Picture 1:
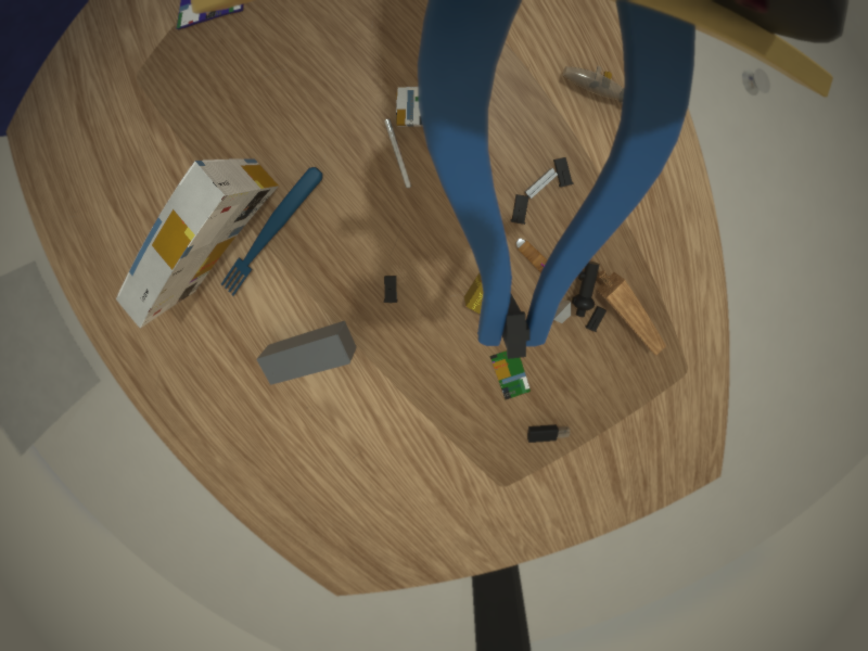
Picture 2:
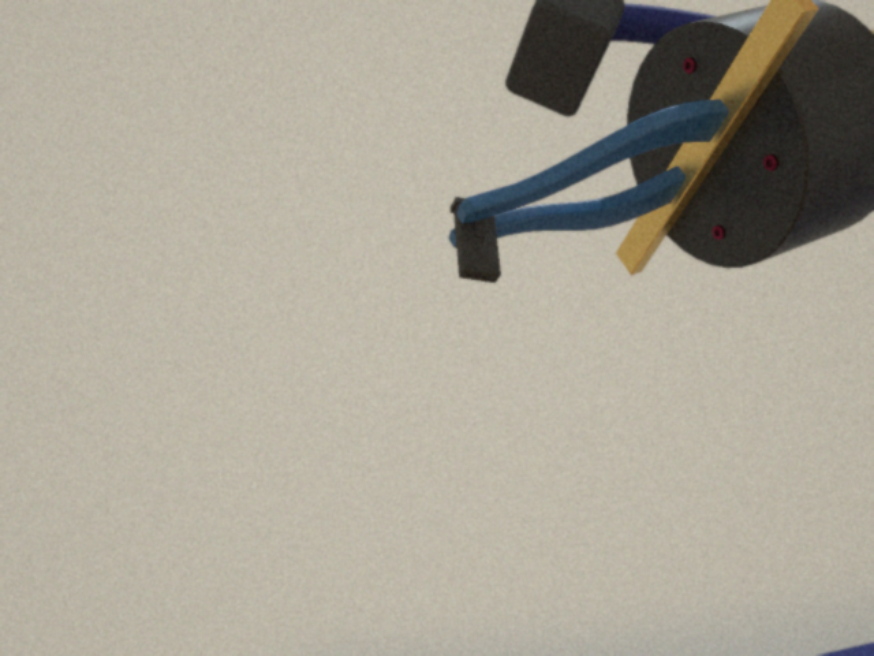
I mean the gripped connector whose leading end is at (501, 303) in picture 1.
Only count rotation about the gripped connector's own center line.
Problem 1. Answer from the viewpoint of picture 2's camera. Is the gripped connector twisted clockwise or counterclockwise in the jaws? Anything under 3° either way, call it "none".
clockwise
